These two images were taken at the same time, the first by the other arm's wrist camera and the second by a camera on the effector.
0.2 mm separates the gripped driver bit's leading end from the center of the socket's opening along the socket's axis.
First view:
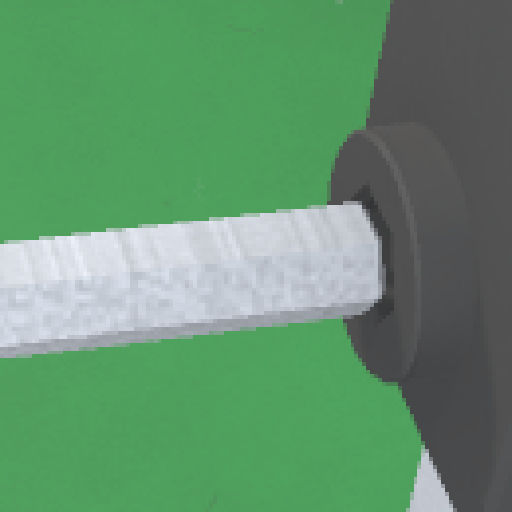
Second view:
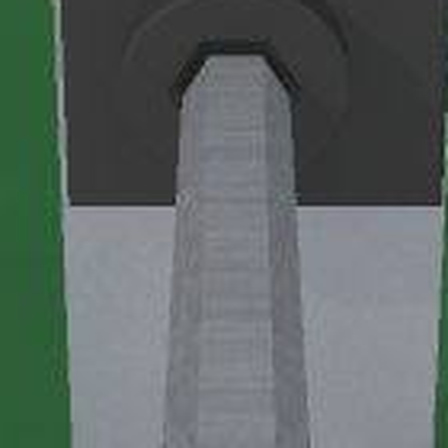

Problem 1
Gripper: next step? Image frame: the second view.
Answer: It's lined up and straight, so guide it straight in.
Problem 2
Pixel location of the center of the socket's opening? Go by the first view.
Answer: [369, 256]
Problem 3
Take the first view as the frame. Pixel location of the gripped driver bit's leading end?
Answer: [367, 258]
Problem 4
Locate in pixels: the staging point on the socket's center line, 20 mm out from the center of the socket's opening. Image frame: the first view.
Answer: [123, 286]
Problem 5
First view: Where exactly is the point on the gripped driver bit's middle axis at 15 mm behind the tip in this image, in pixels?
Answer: [183, 279]
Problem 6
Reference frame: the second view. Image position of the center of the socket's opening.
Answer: [235, 92]
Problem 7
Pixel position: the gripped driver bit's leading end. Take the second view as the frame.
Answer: [235, 94]
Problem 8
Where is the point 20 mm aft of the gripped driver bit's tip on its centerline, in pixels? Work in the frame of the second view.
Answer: [236, 247]
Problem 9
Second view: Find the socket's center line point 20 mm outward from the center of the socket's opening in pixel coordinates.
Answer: [234, 246]
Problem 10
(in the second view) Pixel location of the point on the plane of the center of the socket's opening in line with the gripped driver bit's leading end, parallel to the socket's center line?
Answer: [235, 93]
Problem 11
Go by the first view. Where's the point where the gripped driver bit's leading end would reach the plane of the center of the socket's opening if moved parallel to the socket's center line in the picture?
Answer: [369, 257]
